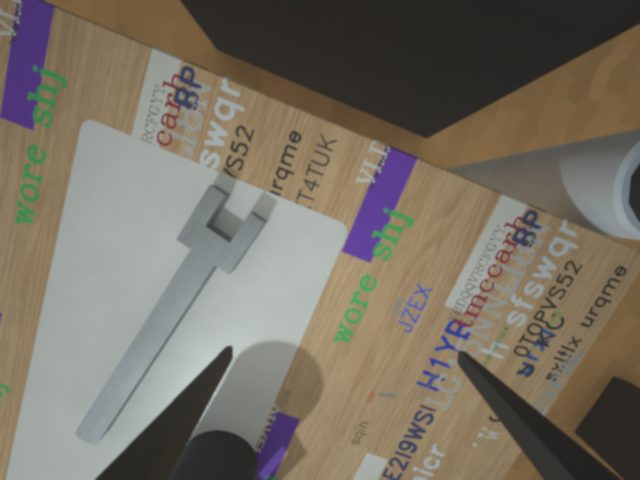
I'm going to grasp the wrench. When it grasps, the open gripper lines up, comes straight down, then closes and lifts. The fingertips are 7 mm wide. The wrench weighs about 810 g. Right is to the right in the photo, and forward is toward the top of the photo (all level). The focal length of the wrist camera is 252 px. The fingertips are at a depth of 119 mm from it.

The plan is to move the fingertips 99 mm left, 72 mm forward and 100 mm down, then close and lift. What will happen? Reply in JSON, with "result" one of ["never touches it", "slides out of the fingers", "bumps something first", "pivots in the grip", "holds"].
{"result": "pivots in the grip"}

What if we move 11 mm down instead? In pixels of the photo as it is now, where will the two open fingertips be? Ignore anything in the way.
[240, 339] and [446, 343]

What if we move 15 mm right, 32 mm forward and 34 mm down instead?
[275, 265] and [458, 268]

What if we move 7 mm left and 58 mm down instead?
[252, 300] and [403, 303]

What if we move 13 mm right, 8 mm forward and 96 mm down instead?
[289, 272] and [415, 274]

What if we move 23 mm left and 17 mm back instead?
[189, 381] and [406, 387]

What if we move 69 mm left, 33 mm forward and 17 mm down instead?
[110, 272] and [312, 275]

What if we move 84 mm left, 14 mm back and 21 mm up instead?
[14, 410] and [271, 417]
